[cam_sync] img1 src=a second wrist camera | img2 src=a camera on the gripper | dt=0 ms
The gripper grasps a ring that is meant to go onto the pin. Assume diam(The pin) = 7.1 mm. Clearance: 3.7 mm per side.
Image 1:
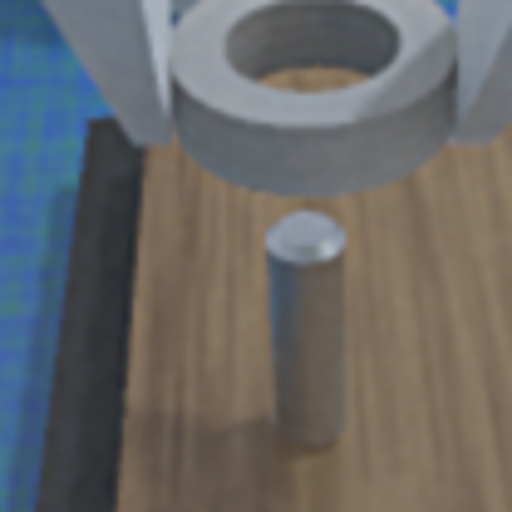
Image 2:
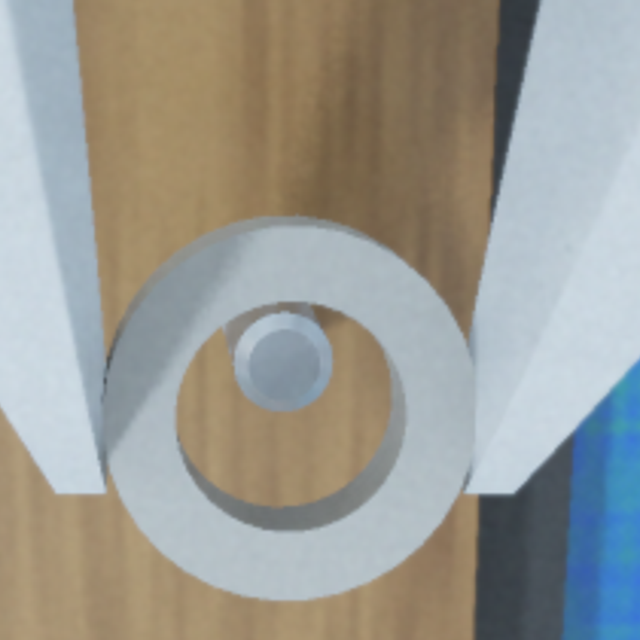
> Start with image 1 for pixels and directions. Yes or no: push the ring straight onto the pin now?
Yes. It's lined up and straight, so push it straight on.
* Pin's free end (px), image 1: (304, 229)
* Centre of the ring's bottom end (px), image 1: (314, 115)
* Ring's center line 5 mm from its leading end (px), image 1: (312, 64)
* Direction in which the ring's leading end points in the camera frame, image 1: [0.05, 0.74, 0.67]
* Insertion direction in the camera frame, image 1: [0.04, 0.76, 0.64]
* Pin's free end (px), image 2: (284, 365)
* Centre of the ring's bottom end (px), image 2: (282, 398)
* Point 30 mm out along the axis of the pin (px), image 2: (324, 468)
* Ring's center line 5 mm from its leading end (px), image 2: (288, 412)
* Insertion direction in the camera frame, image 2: [-0.04, -0.36, 0.93]
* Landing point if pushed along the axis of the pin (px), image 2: (269, 362)
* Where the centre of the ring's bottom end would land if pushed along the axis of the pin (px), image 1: (316, 230)
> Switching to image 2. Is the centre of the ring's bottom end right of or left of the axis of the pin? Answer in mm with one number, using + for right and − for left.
-1.1
